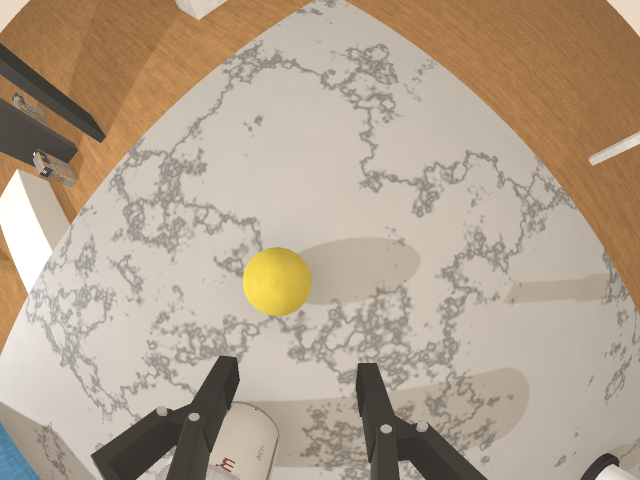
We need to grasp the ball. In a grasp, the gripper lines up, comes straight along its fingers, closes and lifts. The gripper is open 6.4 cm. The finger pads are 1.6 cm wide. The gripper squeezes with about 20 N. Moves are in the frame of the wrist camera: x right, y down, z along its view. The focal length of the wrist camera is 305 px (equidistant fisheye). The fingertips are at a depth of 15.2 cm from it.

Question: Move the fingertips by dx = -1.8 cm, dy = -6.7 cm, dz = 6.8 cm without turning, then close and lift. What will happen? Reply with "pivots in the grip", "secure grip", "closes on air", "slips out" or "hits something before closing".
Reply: slips out

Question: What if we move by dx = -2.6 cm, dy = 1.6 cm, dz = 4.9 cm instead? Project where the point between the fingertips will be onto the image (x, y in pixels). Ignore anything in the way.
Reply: [264, 363]

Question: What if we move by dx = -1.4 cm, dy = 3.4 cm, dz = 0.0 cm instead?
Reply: [273, 424]
